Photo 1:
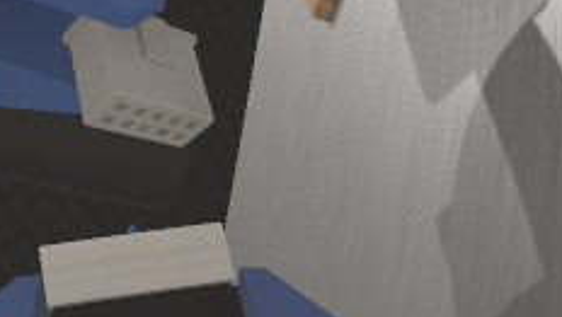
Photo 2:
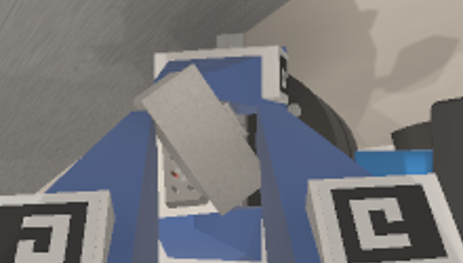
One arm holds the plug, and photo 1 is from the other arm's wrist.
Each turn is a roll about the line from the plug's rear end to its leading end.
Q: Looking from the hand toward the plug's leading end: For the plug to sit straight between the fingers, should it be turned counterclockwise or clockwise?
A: Clockwise
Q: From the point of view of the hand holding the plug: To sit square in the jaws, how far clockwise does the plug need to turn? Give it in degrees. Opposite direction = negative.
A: 32
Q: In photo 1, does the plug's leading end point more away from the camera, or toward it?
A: Toward
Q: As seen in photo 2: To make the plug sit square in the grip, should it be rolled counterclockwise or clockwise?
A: Clockwise
